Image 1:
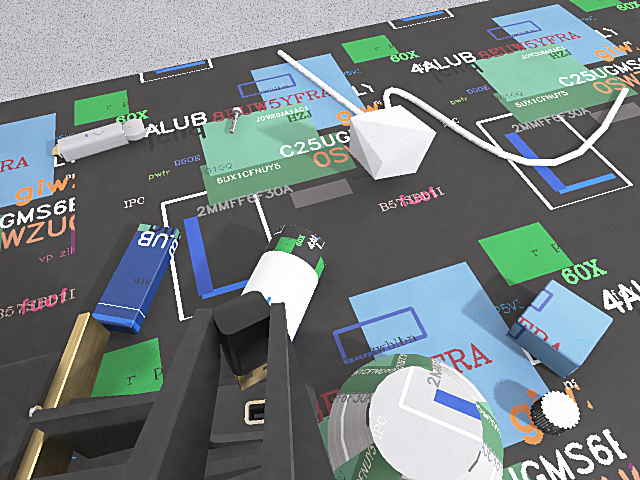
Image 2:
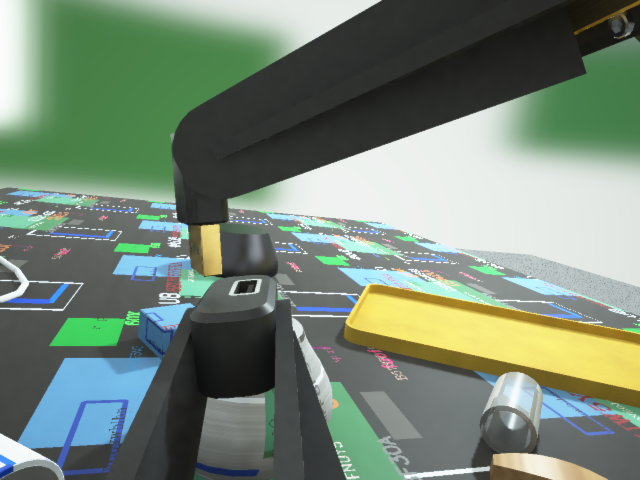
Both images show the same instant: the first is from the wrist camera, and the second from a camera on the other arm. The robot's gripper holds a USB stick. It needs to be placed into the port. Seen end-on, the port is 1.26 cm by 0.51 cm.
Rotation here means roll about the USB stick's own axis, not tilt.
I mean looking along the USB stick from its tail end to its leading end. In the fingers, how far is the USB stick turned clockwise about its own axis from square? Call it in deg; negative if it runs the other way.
-26
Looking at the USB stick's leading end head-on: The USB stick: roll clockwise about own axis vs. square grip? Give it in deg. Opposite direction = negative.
26
